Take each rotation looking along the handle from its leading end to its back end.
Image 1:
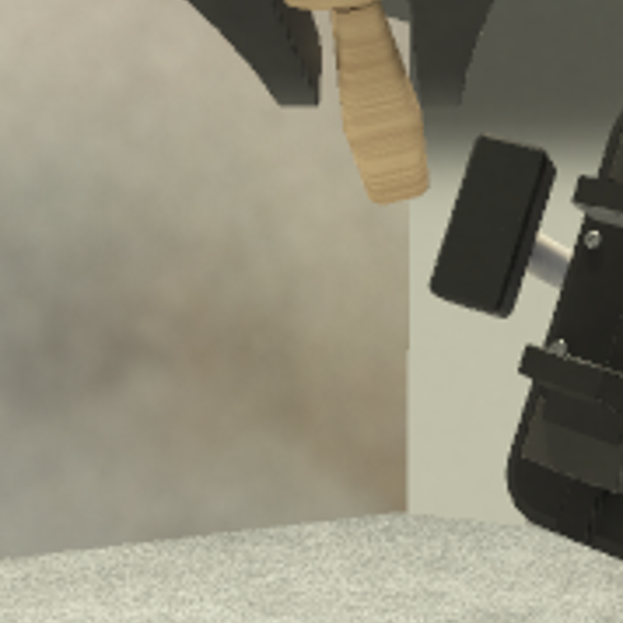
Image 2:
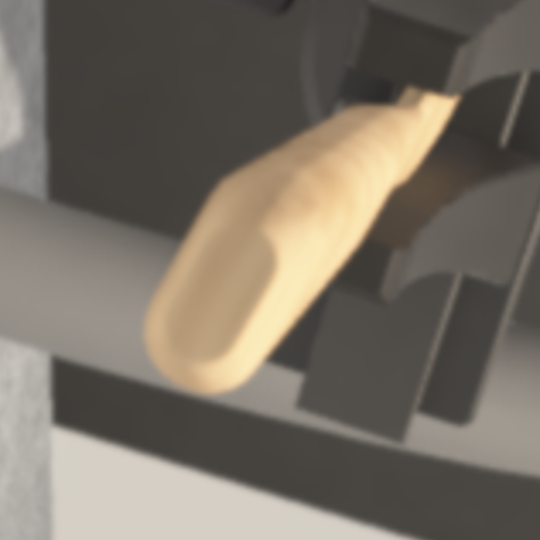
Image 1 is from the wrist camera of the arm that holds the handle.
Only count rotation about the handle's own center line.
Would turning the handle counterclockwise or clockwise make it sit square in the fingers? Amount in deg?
counterclockwise, 13°
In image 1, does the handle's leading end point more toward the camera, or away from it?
away
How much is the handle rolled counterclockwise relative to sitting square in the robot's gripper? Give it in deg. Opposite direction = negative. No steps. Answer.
-13
